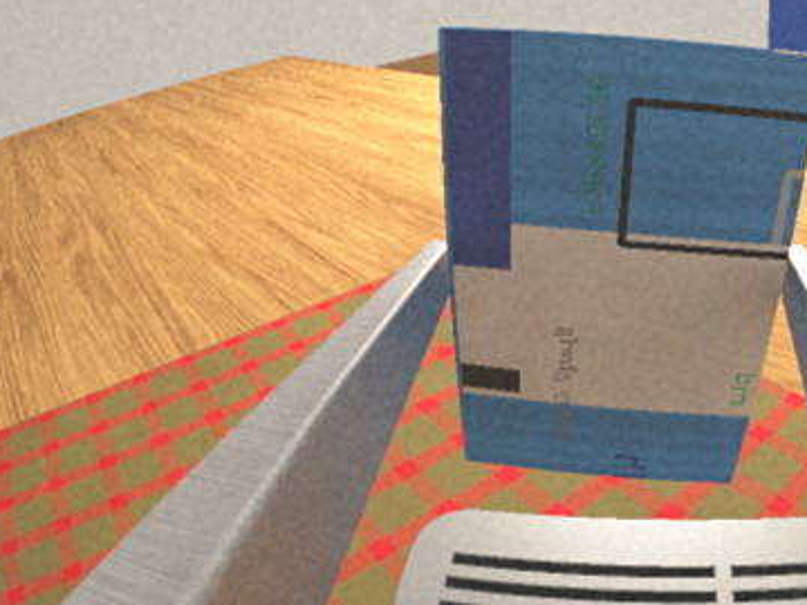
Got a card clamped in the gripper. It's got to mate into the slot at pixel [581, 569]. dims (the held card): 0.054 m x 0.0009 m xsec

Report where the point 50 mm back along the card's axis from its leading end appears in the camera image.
(615,264)

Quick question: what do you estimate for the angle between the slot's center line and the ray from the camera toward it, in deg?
35°

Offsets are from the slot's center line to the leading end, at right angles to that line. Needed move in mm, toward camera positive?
9 mm

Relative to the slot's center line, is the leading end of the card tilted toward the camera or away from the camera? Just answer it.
away

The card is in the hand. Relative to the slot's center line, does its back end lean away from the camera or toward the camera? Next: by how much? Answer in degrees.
toward, 3°

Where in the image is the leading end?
(598,474)

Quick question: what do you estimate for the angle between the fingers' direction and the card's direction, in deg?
88°

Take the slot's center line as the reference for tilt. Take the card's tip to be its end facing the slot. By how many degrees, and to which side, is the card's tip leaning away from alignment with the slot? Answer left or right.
4 degrees, left

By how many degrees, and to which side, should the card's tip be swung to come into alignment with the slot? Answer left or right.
4 degrees, right

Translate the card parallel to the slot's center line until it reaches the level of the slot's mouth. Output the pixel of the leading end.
(599,535)

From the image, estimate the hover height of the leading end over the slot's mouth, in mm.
20 mm

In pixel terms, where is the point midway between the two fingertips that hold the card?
(615,261)

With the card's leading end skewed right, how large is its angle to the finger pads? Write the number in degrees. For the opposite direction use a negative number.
-4
